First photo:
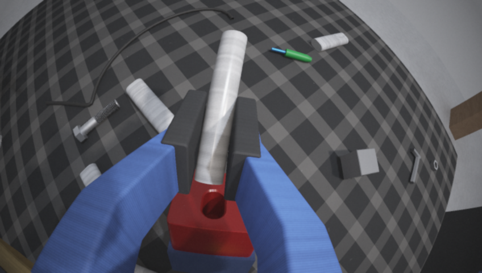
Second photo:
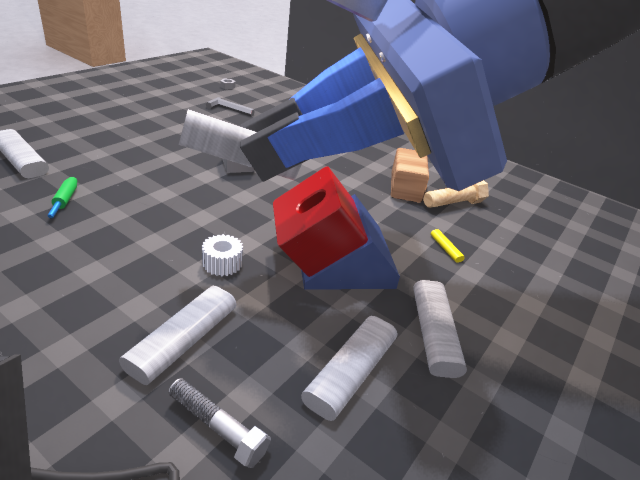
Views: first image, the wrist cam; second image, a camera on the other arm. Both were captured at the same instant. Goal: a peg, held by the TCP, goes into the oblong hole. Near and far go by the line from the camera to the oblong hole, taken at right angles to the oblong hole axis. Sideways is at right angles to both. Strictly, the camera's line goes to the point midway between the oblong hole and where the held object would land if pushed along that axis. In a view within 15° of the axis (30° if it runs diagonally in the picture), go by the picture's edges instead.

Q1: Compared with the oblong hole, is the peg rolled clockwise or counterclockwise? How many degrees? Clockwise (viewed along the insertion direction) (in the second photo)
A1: 1 degree clockwise

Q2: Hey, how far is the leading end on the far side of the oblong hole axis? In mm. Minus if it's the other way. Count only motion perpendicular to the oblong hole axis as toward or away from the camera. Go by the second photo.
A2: -6

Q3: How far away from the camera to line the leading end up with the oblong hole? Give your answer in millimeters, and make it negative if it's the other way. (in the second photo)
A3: +6

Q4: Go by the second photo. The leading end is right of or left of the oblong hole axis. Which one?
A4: right

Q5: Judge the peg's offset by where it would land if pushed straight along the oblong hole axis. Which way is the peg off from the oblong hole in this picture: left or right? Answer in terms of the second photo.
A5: right

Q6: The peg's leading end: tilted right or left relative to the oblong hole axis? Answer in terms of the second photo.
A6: right

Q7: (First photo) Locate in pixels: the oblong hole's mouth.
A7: (213, 203)

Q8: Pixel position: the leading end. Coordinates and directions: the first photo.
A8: (209, 179)

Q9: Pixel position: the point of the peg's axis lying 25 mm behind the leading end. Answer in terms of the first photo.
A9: (217, 126)

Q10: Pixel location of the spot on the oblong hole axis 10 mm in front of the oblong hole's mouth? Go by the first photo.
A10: (215, 192)

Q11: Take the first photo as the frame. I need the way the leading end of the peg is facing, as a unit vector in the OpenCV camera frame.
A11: [-0.16, 0.98, -0.07]

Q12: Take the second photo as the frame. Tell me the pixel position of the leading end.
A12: (298, 164)

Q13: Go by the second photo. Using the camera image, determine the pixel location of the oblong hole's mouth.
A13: (310, 201)

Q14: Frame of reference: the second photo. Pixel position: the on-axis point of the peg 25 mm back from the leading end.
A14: (259, 151)

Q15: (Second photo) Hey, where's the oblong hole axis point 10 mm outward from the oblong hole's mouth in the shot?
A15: (302, 190)

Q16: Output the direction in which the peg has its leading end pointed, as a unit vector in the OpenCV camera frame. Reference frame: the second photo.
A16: [0.92, 0.25, 0.31]

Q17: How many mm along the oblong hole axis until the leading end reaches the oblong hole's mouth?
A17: 29 mm

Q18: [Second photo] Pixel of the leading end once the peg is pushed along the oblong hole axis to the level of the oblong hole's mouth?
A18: (324, 196)

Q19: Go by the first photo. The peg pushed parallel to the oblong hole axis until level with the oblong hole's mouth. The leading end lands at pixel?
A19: (205, 215)
